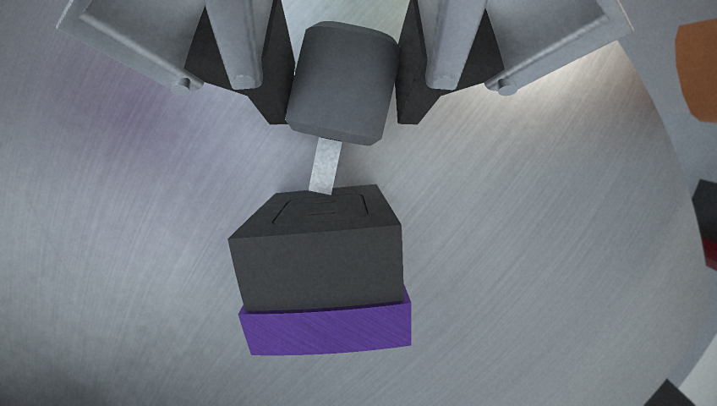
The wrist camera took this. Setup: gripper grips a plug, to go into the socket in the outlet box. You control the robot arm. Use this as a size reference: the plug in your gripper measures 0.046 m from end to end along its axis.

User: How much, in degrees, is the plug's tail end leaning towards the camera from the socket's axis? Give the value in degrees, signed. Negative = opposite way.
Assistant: 4
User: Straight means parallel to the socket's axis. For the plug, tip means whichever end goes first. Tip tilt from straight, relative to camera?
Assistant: 4° away from the camera.
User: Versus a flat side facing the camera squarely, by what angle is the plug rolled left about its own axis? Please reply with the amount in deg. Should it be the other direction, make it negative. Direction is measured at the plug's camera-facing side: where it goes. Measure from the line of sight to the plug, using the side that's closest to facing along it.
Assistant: 2
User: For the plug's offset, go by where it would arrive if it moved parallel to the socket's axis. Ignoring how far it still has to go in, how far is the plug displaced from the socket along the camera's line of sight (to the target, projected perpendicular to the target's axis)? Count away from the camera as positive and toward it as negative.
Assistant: +4.8 mm
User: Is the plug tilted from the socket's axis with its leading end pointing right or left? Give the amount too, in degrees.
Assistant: Left, 17 degrees
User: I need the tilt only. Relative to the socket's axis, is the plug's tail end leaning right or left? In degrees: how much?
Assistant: Right, 17 degrees
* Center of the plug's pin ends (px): (321, 188)
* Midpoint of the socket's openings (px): (322, 207)
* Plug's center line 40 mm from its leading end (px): (350, 53)
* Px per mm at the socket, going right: 3.5
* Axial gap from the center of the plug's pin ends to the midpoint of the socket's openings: 0.46 cm
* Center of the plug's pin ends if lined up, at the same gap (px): (320, 191)
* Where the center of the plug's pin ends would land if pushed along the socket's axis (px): (323, 203)
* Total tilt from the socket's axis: 17 degrees
